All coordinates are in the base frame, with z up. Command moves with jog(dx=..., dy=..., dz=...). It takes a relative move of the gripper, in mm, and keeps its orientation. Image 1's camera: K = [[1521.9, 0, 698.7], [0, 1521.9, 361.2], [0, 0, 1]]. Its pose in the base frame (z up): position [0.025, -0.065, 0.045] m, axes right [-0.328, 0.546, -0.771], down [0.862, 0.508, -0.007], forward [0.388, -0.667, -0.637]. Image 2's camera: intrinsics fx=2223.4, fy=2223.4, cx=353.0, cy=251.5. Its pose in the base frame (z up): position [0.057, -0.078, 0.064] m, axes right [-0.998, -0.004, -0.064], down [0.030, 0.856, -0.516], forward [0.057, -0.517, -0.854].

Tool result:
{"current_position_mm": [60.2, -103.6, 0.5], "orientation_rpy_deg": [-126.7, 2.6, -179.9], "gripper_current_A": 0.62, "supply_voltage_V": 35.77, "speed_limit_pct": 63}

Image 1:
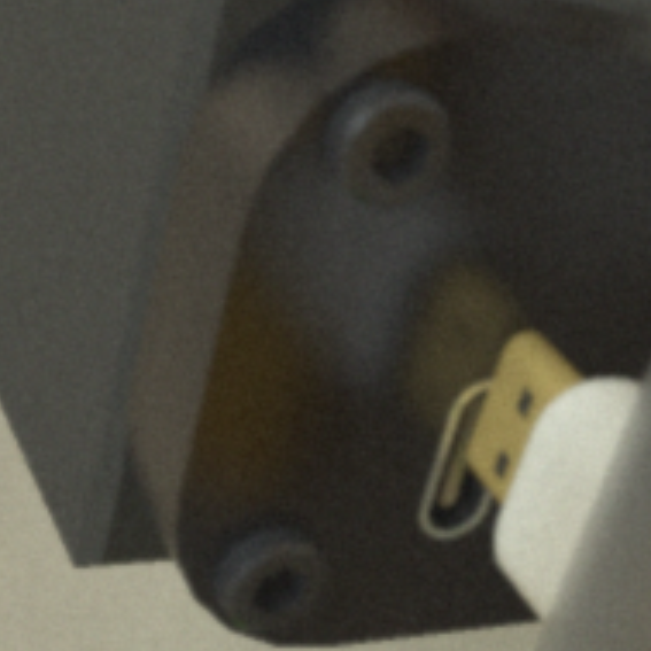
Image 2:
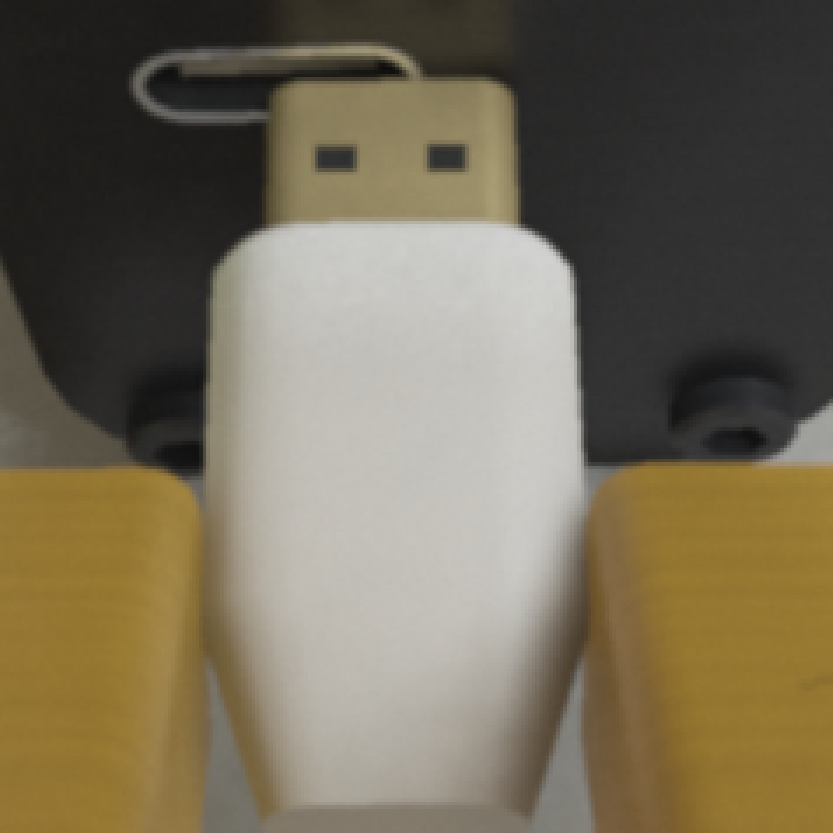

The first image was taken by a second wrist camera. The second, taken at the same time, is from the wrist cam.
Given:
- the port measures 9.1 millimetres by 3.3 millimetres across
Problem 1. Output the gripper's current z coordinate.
0.5 mm
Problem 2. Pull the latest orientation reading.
[-126.7, 2.6, -179.9]
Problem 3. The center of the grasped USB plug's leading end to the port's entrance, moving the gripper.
jog(dx=3.8, dy=-0.2, dz=0.7)
